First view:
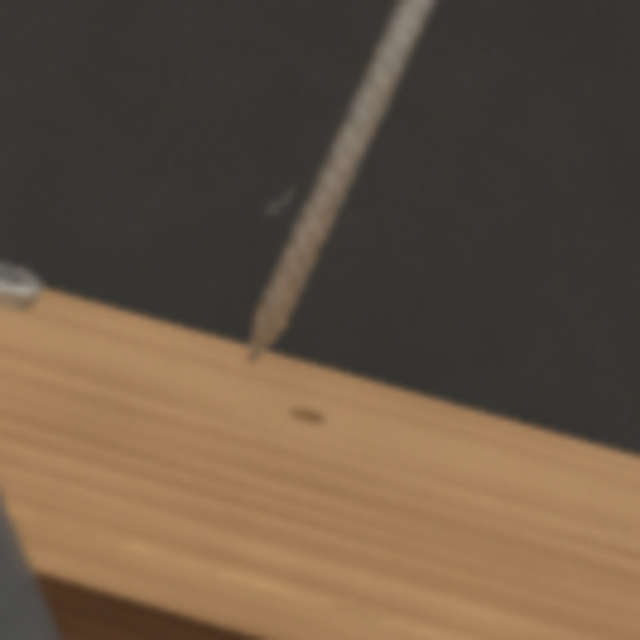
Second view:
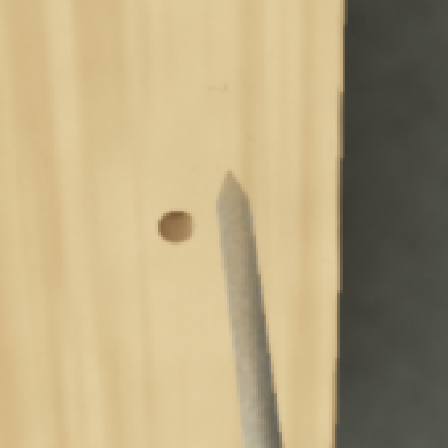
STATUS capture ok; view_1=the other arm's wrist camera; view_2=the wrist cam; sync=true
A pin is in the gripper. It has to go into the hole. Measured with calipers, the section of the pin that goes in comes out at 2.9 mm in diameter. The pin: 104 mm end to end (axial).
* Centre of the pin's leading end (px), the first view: [250, 363]
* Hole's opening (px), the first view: [306, 415]
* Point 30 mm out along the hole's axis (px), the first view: [402, 95]
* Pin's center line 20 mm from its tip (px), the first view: [340, 166]
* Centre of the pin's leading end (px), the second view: [229, 172]
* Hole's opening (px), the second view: [176, 227]
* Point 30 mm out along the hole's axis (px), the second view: [207, 431]
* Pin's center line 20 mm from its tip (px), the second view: [249, 330]
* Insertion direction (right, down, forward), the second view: [-0.14, -0.66, 0.73]
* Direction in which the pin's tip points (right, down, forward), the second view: [-0.12, -0.76, 0.64]
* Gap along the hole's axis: 2 mm
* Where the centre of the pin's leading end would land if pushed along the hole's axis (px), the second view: [227, 162]
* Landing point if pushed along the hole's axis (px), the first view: [245, 380]

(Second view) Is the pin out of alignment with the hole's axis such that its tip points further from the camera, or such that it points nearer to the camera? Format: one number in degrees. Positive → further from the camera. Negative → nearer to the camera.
-8

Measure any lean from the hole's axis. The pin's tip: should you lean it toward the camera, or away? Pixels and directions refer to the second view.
away

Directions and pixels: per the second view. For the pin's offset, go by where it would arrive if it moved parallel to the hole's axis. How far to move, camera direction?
5 mm away from the camera.

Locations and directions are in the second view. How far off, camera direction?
5 mm too close to the camera.

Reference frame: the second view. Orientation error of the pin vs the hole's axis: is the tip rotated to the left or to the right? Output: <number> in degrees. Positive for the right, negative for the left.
+2
